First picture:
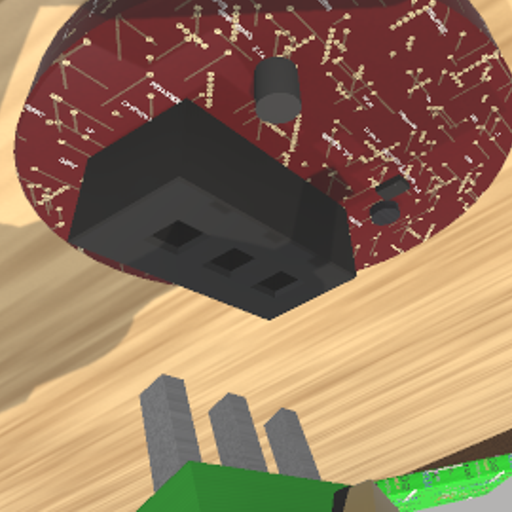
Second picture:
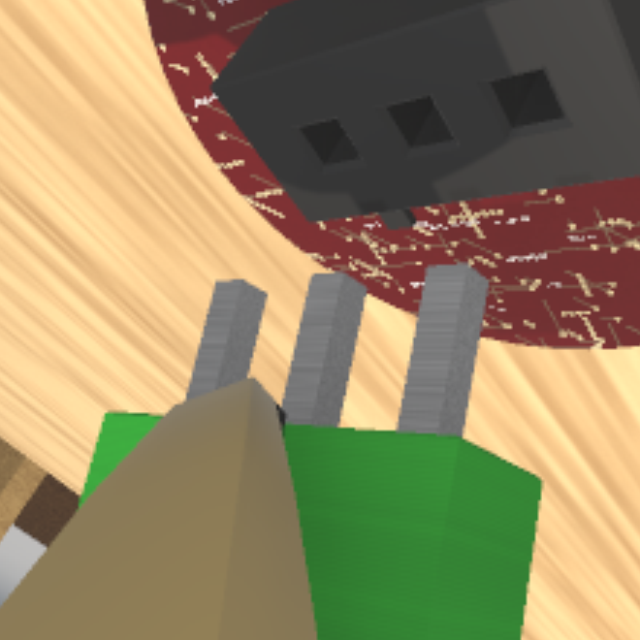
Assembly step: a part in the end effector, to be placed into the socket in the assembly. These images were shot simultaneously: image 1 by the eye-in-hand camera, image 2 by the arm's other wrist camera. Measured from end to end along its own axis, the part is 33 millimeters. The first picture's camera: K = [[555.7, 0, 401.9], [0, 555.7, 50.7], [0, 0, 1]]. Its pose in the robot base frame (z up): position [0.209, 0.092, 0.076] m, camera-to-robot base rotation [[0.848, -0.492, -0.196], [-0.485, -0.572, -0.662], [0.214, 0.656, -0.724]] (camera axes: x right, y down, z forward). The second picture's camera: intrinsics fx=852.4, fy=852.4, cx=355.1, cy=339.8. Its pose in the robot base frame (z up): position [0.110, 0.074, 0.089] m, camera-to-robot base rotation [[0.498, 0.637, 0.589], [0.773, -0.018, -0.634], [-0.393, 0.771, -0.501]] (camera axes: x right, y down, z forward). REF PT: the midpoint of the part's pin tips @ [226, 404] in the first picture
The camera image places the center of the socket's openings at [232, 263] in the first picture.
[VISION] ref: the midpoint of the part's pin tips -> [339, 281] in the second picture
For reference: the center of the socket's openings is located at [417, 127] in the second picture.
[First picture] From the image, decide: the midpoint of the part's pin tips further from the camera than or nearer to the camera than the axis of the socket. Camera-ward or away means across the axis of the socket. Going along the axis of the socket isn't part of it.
Nearer
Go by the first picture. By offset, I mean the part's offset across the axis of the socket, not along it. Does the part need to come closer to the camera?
No.
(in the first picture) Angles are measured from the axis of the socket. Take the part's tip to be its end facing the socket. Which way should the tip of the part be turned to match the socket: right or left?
Right
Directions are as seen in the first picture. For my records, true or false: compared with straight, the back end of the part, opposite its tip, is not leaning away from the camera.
True
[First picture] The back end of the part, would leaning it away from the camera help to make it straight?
Yes
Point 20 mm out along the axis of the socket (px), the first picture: [231, 397]
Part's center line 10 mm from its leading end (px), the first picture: [247, 478]
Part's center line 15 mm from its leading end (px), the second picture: [303, 448]
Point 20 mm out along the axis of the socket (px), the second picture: [337, 273]
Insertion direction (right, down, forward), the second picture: [0.39, -0.77, 0.50]
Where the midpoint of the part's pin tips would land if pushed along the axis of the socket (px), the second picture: [424, 126]
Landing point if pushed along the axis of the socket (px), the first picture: [228, 261]
